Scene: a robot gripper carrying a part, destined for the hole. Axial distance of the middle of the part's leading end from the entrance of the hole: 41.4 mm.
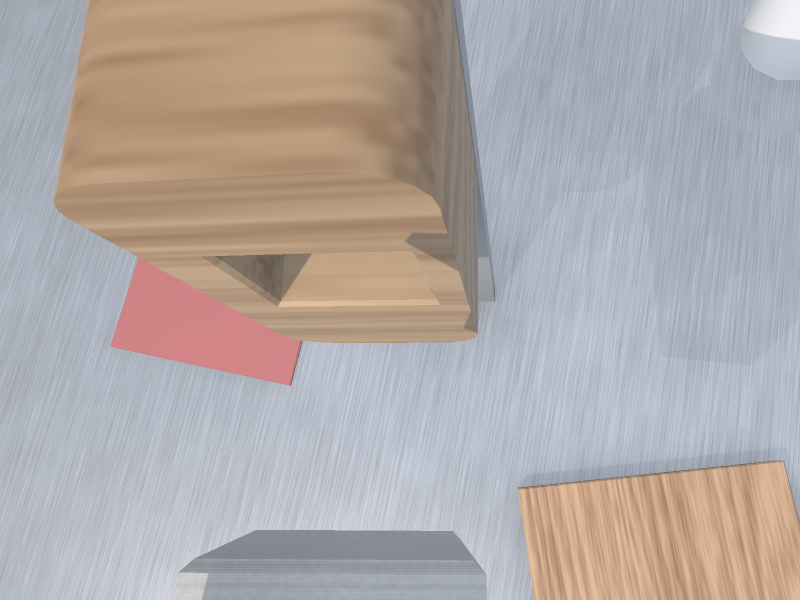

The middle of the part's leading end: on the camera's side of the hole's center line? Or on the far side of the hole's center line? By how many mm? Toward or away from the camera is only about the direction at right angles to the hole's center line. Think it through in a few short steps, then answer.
Tip at (345, 542), hole at (334, 283)
Gap along the axis ≈ 41.4 mm
Pushed straight in, it lands at (360, 235)
Its miss has a component of 48.4 px towards the camera
Scale that way ≈ 1.81 px/mm
Offset = 48.4 / 1.81 = 26.7 mm
Final answer: 26.7 mm to the camera's side
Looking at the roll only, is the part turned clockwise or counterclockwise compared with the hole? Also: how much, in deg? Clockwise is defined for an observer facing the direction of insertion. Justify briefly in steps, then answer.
Across its tip, its midline runs from (230, 541) to (461, 543)
Matched to the hole, that would run from (237, 539) to (461, 545)
So it's rolled about 10° clockwise
Final answer: 10° clockwise
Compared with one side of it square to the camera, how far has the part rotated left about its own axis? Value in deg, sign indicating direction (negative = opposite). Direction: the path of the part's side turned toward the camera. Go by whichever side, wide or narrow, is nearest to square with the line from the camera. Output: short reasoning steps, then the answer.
Across its tip, its midline runs from (230, 541) to (461, 543)
Square to the camera, that would run from (228, 542) to (459, 541)
So it's rolled about 5° left
Final answer: 5
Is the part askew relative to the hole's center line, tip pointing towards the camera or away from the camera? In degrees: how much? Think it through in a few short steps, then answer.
If it were straight, the part would be seen about 97° from end-on
It's seen about 97° from end-on
Its back end leans 97 - 97 = 0°
Final answer: 0°
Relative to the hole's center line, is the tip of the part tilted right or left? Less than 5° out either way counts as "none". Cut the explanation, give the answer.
none
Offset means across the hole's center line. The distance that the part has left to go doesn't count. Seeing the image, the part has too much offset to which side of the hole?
The right
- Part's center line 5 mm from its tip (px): (344, 584)
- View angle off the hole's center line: 75°
